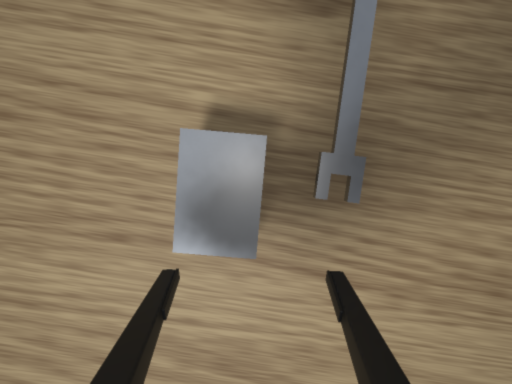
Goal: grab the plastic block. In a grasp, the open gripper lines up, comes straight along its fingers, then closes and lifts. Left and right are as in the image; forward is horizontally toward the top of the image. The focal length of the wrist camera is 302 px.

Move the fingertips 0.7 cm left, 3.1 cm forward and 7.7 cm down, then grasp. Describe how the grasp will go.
A finger hits the plastic block on the way in.

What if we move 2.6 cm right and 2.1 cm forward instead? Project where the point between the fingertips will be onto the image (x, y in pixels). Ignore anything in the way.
(315, 223)

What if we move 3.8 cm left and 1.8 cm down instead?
(173, 260)

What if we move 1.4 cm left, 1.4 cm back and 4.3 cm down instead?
(228, 270)

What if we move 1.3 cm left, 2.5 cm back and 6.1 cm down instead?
(232, 277)
